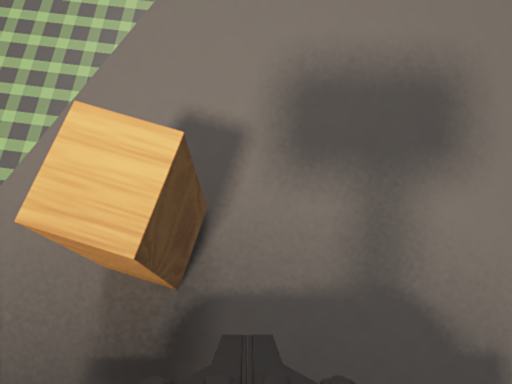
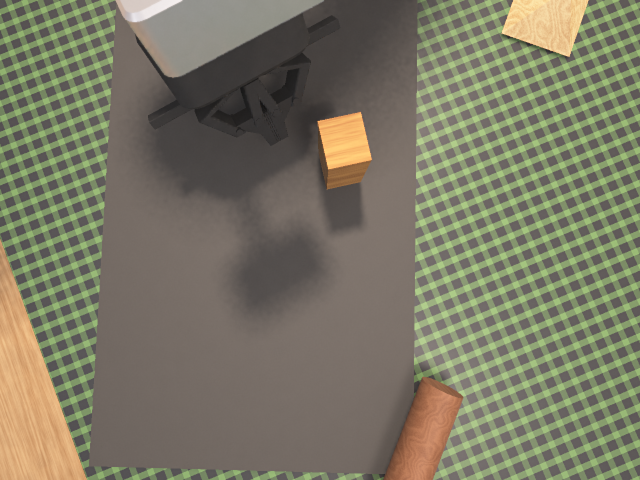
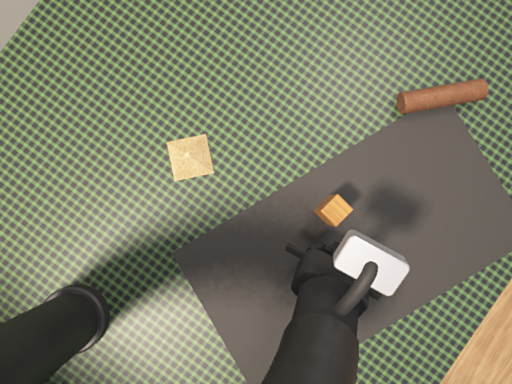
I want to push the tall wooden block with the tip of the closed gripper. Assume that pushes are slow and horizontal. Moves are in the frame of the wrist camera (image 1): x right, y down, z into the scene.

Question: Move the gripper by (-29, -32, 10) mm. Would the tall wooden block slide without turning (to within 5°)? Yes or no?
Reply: No
